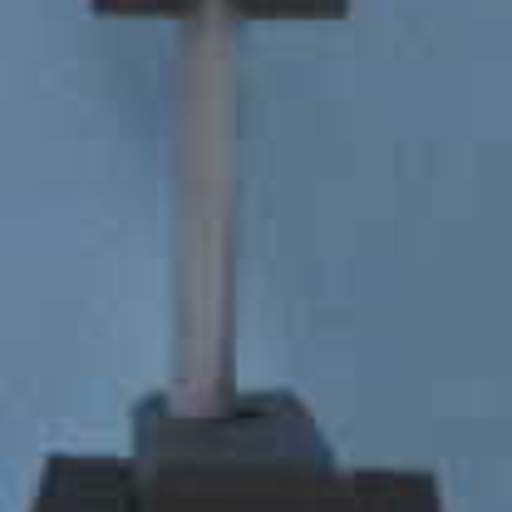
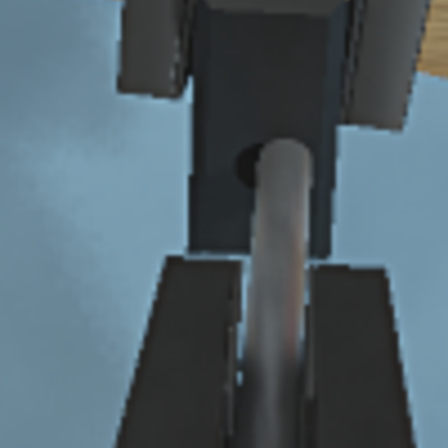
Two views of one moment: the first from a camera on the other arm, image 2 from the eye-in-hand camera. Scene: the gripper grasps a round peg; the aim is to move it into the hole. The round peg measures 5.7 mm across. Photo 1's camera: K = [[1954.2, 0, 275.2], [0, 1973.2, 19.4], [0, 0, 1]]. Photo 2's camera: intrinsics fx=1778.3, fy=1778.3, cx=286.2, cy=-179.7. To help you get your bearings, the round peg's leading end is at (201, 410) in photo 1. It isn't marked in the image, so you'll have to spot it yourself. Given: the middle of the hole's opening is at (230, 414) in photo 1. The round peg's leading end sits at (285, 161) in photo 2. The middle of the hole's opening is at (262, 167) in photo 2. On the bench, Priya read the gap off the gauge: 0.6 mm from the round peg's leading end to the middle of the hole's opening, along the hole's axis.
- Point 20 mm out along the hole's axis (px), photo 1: (233, 176)
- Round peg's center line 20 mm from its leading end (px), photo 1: (207, 171)
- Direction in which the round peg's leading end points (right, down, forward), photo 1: [-0.03, 1.00, 0.00]
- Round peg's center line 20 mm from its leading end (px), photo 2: (277, 273)
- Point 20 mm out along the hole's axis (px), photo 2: (254, 280)
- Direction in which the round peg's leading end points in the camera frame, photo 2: [0.04, -0.38, 0.92]
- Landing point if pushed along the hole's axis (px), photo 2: (285, 158)
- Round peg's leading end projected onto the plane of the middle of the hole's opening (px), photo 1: (201, 417)

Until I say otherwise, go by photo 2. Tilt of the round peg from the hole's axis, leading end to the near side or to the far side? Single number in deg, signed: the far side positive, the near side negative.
0

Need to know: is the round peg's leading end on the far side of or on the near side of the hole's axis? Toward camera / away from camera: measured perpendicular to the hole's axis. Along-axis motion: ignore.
Near side

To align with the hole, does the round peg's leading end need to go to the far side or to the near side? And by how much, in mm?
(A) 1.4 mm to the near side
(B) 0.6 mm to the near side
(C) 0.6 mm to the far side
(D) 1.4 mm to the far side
D

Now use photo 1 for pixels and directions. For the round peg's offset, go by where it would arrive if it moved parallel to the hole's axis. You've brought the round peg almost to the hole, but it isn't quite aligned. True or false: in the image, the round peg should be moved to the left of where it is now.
False

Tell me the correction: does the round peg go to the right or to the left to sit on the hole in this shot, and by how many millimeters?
To the right, 2.4 millimeters
